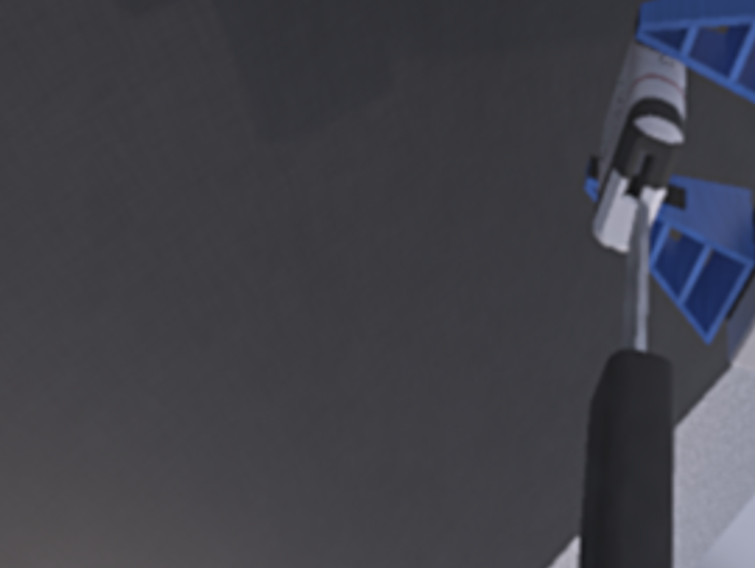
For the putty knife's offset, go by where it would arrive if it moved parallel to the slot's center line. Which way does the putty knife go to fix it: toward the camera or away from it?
Away from the camera, 1.5 mm.
